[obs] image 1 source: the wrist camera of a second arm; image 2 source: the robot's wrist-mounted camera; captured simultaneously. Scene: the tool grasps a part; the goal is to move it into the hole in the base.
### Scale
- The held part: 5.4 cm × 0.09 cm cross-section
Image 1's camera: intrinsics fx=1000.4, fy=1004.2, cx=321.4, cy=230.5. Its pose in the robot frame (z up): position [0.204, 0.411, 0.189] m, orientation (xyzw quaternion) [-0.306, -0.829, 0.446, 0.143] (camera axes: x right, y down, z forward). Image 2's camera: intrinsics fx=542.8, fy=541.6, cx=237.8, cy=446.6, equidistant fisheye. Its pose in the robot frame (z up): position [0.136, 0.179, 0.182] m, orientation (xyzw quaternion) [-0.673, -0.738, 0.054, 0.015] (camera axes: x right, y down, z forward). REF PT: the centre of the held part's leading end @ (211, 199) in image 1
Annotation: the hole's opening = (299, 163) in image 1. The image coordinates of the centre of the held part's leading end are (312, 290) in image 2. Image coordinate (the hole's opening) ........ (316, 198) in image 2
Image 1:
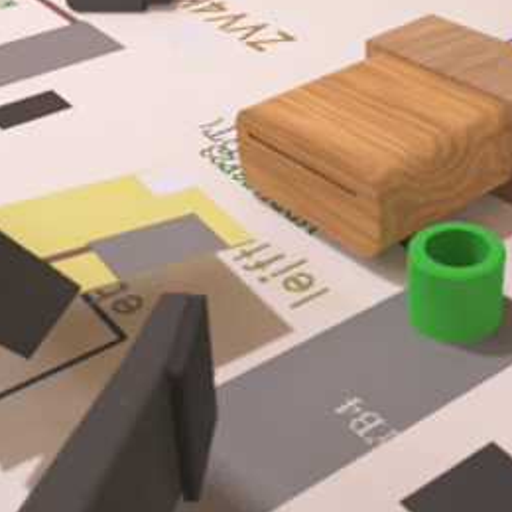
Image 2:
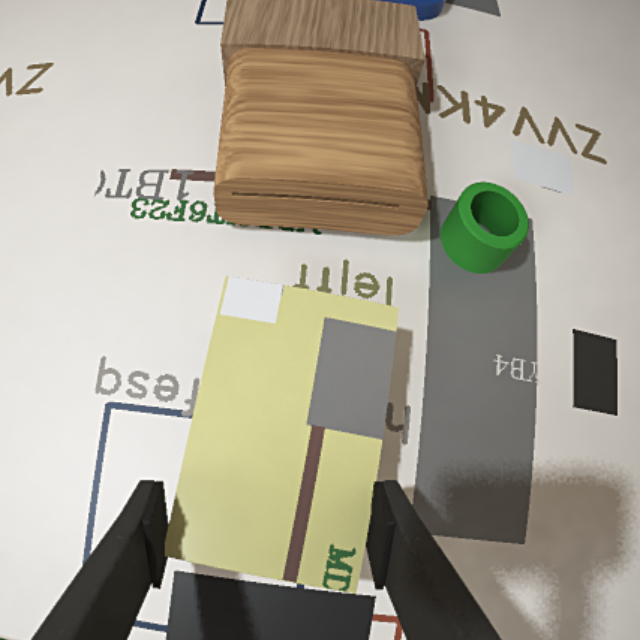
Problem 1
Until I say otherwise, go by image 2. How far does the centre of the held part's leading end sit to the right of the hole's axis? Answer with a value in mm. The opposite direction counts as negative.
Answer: -0.5
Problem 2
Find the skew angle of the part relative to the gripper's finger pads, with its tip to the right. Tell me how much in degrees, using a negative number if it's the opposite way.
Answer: +11
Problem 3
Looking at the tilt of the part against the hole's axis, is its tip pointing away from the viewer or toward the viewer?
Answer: Away
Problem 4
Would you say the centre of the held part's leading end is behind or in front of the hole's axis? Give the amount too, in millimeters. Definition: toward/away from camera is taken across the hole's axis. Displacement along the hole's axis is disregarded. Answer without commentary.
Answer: In front, 1.2 mm
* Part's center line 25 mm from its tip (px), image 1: (135, 220)
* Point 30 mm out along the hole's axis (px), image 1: (223, 198)
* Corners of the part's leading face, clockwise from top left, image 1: (173, 165), (253, 236), (253, 239), (173, 167)
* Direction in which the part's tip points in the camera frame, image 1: [0.83, -0.26, 0.49]
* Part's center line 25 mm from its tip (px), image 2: (299, 365)
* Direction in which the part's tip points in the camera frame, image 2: [0.20, -0.96, 0.18]
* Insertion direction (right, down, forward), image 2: [0.07, -0.99, 0.10]
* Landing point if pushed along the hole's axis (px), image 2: (315, 196)
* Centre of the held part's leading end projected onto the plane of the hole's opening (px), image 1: (297, 160)
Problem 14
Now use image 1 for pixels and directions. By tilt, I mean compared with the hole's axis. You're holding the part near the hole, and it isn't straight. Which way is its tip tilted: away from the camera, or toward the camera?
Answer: toward
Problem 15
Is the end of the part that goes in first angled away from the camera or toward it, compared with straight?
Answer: toward
